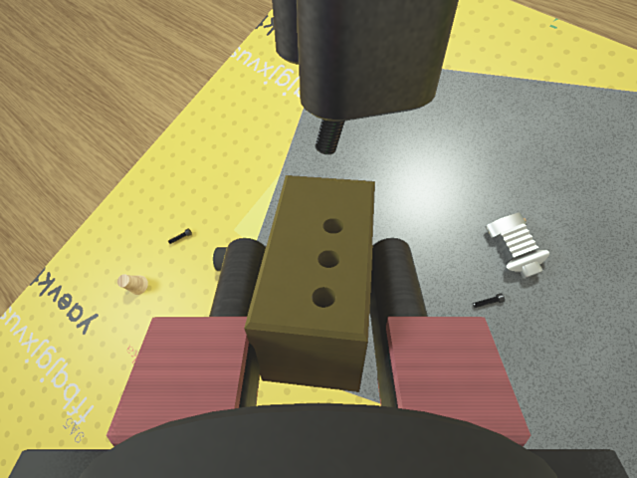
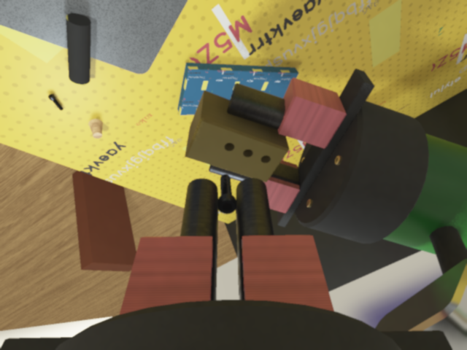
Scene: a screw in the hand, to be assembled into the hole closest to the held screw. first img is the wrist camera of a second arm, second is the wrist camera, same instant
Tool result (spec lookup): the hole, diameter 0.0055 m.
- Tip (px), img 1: (325, 148)
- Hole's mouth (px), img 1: (333, 225)
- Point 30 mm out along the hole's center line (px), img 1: (334, 128)
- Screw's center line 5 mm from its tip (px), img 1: (330, 129)
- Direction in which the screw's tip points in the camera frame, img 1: [-0.22, 0.66, 0.72]
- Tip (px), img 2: (225, 178)
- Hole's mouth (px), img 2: (229, 147)
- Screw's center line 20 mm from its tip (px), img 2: (226, 201)
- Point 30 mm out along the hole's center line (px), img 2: (230, 185)
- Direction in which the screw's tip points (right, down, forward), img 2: [-0.06, -0.47, 0.88]
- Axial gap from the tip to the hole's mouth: 23.6 mm
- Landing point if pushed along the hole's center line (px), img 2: (225, 149)
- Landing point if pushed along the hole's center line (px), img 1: (325, 221)

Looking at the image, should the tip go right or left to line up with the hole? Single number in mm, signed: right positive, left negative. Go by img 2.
+2.2

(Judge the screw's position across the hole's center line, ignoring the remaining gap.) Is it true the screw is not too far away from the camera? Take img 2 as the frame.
No

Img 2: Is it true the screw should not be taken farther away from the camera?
Yes

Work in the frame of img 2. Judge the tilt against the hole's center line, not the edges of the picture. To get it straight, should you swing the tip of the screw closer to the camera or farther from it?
closer

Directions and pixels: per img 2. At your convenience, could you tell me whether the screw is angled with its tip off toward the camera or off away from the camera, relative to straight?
Away

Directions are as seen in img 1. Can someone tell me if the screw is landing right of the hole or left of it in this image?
It's landing left of it.

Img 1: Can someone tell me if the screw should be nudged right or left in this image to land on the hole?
It should be nudged right.
